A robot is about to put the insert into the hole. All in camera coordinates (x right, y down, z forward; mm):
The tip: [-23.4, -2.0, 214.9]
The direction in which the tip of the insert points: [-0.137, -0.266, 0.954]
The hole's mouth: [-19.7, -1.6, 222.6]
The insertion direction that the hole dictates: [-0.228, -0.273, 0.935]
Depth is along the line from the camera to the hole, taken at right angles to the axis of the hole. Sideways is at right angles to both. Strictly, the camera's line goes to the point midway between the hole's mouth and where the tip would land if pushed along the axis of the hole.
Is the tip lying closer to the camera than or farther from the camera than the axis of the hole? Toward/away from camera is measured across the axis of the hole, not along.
closer

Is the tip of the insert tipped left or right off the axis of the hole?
right

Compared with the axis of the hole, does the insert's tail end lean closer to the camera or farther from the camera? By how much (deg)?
closer, 3°

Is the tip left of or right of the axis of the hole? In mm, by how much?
left, 4 mm
